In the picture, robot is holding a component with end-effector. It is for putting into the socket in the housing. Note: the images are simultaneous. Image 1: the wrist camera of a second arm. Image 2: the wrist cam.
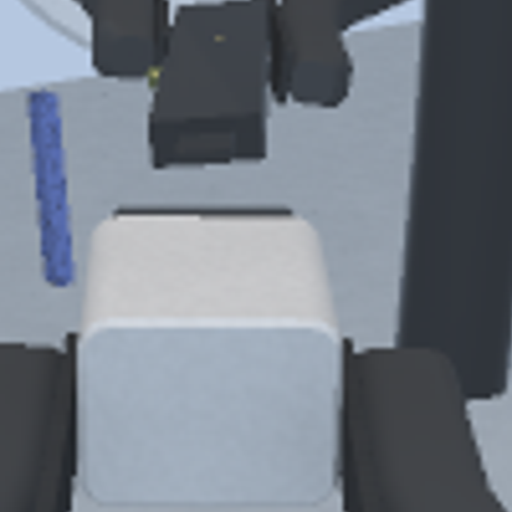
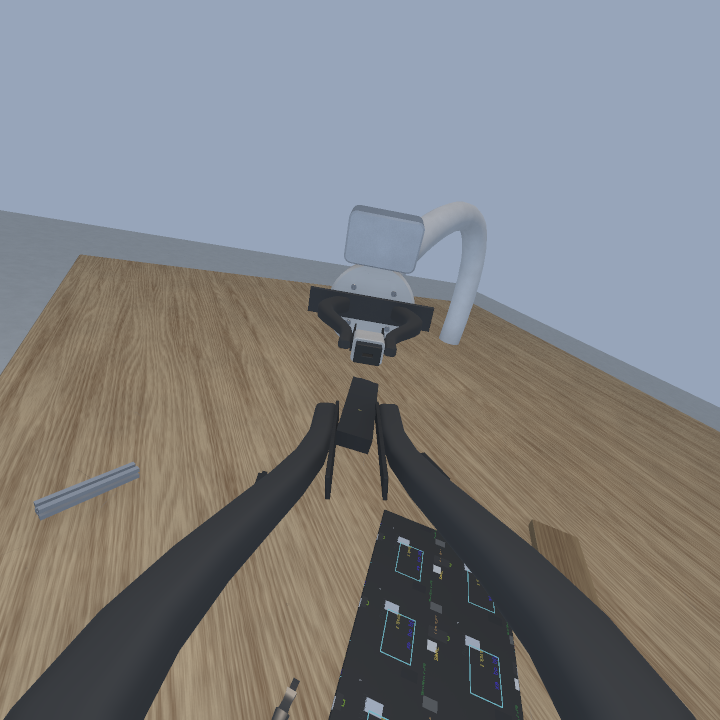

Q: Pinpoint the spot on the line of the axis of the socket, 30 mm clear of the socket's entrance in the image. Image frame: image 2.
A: (367, 377)
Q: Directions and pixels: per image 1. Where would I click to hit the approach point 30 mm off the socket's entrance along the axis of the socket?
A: (197, 139)
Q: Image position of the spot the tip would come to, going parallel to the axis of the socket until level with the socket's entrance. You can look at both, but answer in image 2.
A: (365, 358)
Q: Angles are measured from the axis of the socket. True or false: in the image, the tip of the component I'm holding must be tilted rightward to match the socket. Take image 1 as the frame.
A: True
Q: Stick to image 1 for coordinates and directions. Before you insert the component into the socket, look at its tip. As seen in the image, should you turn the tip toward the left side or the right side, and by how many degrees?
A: The right side, 4 degrees
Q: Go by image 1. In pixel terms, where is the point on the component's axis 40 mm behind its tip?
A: (221, 40)
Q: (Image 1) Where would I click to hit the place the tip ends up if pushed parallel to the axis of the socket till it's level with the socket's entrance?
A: (210, 288)
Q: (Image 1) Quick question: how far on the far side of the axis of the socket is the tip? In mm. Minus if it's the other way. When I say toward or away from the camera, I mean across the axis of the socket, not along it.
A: +2
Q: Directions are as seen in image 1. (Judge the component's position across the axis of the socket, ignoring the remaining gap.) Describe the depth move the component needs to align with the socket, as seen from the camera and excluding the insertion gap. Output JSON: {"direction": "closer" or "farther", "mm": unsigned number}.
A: {"direction": "closer", "mm": 2}
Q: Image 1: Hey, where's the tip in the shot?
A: (203, 157)
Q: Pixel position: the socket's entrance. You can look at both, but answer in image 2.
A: (367, 355)
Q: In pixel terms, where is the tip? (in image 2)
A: (365, 380)
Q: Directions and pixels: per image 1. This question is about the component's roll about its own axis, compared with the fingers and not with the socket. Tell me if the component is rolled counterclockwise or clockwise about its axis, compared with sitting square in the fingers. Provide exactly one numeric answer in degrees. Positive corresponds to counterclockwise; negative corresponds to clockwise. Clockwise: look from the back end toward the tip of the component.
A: -15
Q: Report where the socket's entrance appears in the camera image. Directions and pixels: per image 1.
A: (203, 267)
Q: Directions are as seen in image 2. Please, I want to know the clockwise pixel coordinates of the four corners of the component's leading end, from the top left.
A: (360, 377), (371, 381), (370, 384), (359, 380)
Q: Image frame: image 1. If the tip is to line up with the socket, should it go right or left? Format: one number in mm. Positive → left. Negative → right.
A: 0
